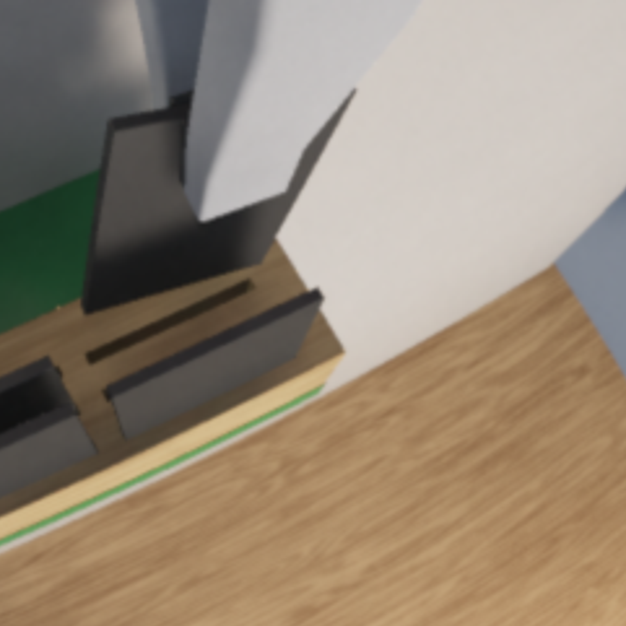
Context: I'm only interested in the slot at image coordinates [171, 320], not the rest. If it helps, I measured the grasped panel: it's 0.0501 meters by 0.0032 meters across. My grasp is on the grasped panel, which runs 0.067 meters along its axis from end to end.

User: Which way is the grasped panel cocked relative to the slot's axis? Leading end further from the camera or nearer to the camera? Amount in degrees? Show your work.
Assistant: Leading end at (174, 283)
20 mm back along its center line: (190, 241)
If it were straight, that would be at (174, 247)
The difference has a component of 6.8 px further from the camera
At about 3.84 px/mm, that's 6.8 / 3.84 = 1.8 mm
Its back end leans asin(1.8 / 20) = 5° that way, so its leading end points nearer to the camera
Final answer: 5° nearer
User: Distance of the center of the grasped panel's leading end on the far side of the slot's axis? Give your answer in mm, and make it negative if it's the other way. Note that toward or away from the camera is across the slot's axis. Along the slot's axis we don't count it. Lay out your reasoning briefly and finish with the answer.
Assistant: Leading end at (174, 283), slot at (171, 320)
Gap along the axis ≈ 13.4 mm
Pushed straight in, it lands at (174, 304)
Its miss has a component of 16.2 px further from the camera
Scale that way ≈ 3.4 px/mm
Offset = 16.2 / 3.4 = 4.8 mm
Final answer: +4.8
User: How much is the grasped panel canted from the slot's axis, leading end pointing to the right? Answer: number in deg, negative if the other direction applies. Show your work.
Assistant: Leading end at (174, 283)
20 mm back along its center line: (190, 241)
If it were straight, that would be at (174, 247)
The difference has a component of 15.9 px to the right
At about 4.35 px/mm, that's 15.9 / 4.35 = 3.7 mm
Its back end leans asin(3.7 / 20) = 11° that way, so its leading end points to the left
Final answer: -11
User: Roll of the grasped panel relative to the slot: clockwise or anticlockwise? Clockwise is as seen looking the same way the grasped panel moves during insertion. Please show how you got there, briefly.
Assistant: Across its leading end, its midline runs from (82, 311) to (258, 259)
Matched to the slot, that would run from (84, 315) to (255, 255)
So it's rolled about 3° clockwise
Final answer: clockwise
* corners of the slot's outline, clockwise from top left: (83, 353), (250, 277), (256, 288), (89, 365)
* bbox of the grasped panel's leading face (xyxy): [80, 254, 261, 316]
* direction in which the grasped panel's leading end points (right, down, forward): [-0.18, 0.46, 0.87]
